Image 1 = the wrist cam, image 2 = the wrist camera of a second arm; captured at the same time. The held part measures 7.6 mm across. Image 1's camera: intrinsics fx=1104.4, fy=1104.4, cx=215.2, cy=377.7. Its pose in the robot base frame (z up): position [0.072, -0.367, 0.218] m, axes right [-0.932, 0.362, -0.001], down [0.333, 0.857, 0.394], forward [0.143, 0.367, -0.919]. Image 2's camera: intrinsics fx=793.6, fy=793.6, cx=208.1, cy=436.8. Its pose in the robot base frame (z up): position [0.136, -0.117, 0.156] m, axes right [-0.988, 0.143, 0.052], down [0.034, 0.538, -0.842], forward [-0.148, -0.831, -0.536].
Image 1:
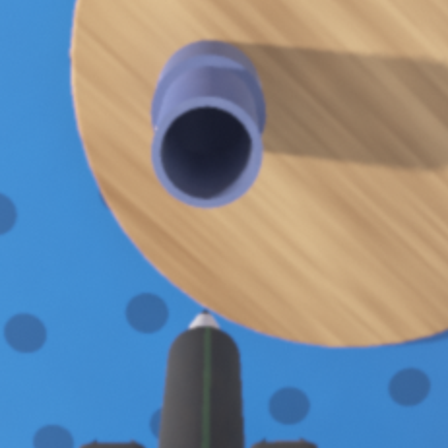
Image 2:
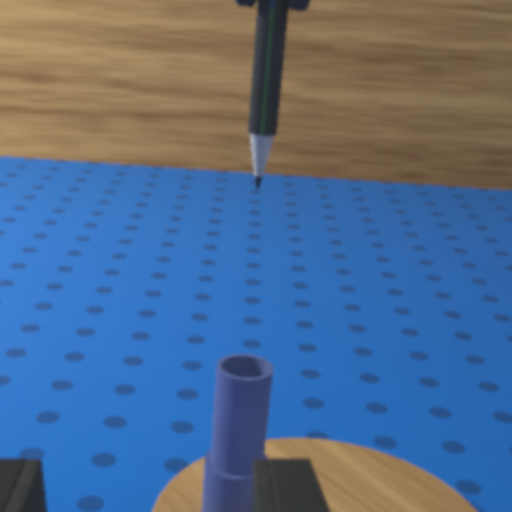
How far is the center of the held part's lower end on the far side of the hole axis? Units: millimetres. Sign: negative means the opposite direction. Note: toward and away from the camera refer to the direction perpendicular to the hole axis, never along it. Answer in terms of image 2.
-6.5
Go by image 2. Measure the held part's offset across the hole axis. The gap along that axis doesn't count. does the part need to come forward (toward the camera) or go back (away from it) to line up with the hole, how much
back, 6.5 mm
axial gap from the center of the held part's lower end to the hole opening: 56.7 mm
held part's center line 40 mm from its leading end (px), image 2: (271,21)
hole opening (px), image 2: (245,366)
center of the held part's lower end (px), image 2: (257,188)
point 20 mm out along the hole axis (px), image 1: (205,182)
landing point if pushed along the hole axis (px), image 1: (208,193)
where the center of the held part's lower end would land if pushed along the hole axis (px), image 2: (241,376)
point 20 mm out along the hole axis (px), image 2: (250,307)
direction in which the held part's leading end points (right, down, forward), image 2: [-0.05, 0.84, 0.54]
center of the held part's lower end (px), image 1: (205,312)
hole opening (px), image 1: (206,153)
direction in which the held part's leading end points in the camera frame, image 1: [0.00, -0.39, 0.92]
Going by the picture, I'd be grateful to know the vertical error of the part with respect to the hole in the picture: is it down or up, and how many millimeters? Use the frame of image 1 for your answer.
Down, 6.5 mm
